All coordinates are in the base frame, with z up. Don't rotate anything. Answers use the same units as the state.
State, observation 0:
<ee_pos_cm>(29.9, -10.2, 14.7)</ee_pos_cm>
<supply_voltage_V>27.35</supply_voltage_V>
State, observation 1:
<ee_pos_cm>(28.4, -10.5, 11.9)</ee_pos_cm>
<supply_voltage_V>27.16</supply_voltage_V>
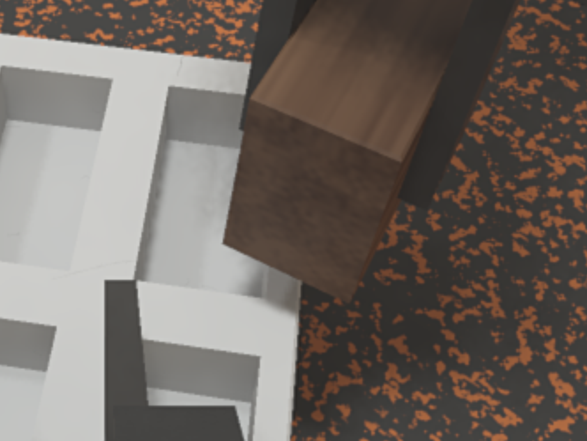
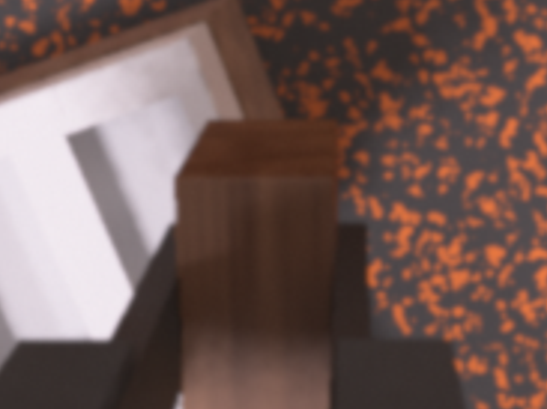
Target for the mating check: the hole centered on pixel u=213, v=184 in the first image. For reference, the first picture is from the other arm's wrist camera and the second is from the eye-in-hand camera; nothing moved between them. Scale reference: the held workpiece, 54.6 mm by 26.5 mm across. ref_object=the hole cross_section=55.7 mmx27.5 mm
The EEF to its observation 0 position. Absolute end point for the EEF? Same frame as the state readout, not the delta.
(29.9, -10.2, 14.7)

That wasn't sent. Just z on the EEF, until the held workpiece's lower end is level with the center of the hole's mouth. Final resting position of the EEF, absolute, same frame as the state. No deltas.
(28.4, -10.5, 10.3)
